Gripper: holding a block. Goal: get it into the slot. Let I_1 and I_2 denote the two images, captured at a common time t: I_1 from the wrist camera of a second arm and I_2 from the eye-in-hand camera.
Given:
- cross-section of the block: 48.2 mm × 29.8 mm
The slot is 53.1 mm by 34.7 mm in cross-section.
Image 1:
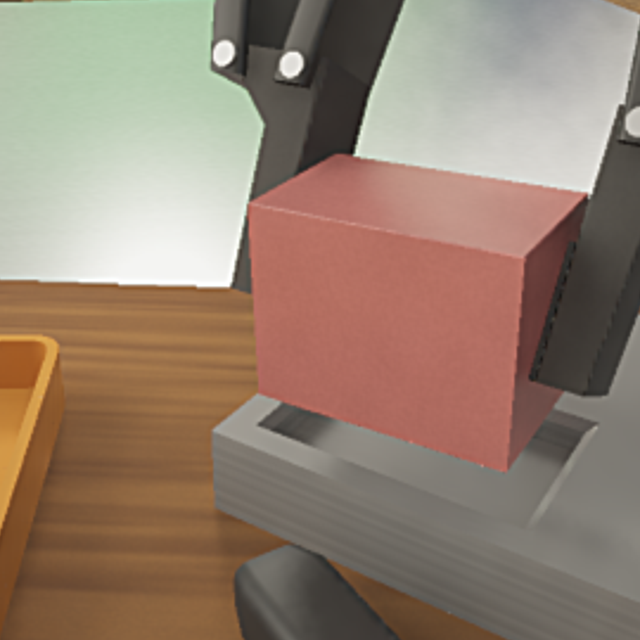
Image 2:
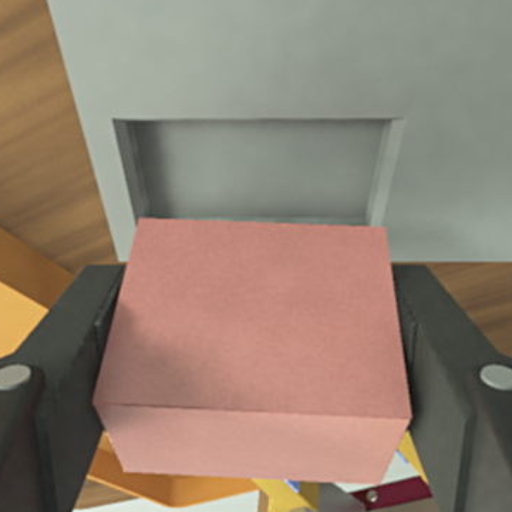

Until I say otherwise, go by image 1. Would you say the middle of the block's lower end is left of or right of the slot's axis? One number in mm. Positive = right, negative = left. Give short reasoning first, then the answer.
Leading end at (411, 392), slot at (428, 424)
Gap along the axis ≈ 13.5 mm
Pushed straight in, it lands at (406, 451)
Its miss has a component of 18.9 px left
Scale that way ≈ 5.17 px/mm
Offset = 18.9 / 5.17 = 3.7 mm
=> -3.7
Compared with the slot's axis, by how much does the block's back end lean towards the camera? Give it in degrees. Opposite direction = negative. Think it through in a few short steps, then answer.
If it were straight, the block would be seen about 57° from end-on
It's seen about 58° from end-on
Its back end leans 58 - 57 = 1° away from the camera, so its leading end points towards the camera
=> -1
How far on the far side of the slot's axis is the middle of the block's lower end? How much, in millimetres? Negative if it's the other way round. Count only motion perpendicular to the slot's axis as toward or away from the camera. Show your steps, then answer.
Image 1: leading end at (411, 392), slot at (428, 424)
Image 2: leading end at (260, 267), slot at (258, 188)
Let g be the gap along the axis, d the offset away from image 1's camera, and s the offset to the right in image 1
s ≈ -3.6 mm
In image 1 it looks 5.6 mm out along the axis: 0.82 g + 0.57 d + 0.01 s = 5.6
In image 2 it looks 16.9 mm out along the axis: 0.71 g - 0.65 d - 0.27 s = 16.9
Solving: g = 13.6 mm, d = -9.7 mm
=> -9.7
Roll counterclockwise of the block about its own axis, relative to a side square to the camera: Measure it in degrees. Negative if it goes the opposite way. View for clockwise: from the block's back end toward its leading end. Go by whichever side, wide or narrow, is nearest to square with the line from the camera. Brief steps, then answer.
Across its leading end, its midline runs from (301, 360) to (538, 428)
Square to the camera, that would run from (282, 387) to (546, 396)
So it's rolled about 25° clockwise
=> -25
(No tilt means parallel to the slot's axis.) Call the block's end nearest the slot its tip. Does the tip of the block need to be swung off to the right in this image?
No.
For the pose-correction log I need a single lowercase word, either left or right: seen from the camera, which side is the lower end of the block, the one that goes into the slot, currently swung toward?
right
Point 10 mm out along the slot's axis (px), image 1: (432, 381)
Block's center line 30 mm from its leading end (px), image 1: (416, 242)
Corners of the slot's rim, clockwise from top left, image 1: (269, 423), (354, 349), (587, 424), (524, 521)
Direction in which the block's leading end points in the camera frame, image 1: [0.04, 0.88, 0.47]
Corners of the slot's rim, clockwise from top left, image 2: (123, 126), (394, 126), (369, 240), (147, 240)
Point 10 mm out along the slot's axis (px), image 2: (258, 223)
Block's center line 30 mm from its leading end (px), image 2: (253, 402)
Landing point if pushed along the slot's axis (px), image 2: (260, 220)
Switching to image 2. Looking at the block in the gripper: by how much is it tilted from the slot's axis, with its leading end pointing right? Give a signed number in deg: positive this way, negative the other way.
3
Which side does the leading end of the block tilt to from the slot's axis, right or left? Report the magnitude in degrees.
Right, 3°
